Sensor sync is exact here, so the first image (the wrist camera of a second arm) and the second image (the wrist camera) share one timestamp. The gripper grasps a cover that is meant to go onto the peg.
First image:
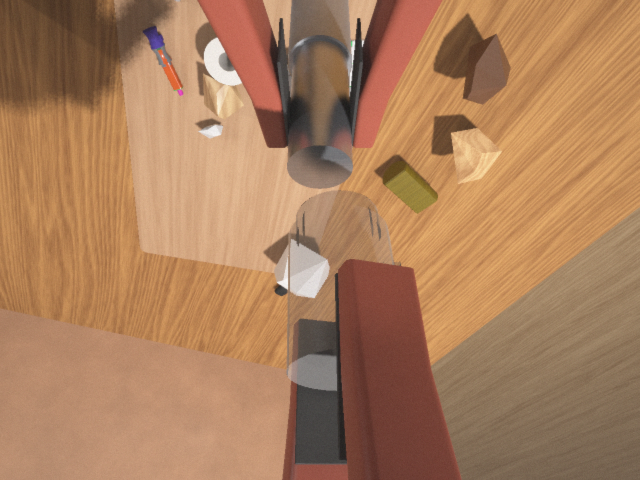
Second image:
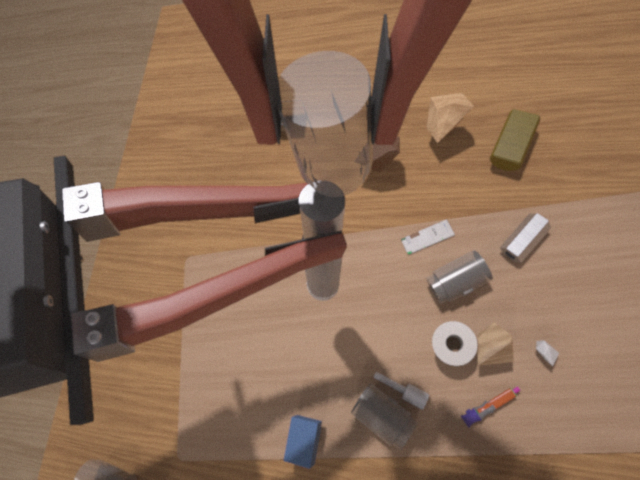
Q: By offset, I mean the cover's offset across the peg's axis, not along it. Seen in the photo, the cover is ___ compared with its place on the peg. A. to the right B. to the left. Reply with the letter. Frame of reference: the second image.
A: A
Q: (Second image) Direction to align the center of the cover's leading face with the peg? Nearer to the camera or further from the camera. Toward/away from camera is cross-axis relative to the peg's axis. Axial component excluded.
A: Nearer
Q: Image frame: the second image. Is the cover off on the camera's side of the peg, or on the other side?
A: the other side
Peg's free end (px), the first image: (319, 168)
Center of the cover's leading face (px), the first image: (336, 218)
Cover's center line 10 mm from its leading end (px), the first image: (338, 242)
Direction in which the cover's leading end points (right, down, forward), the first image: [-0.04, -0.80, 0.60]
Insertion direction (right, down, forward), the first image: [0.00, -0.86, 0.50]
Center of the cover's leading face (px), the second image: (336, 170)
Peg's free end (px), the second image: (322, 200)
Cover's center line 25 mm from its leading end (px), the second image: (330, 136)
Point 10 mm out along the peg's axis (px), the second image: (322, 190)
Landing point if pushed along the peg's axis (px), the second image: (335, 186)
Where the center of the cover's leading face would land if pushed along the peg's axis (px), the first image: (336, 184)
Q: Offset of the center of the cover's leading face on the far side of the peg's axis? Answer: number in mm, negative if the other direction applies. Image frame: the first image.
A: 8.6
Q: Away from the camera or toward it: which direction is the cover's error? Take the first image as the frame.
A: Away from the camera.
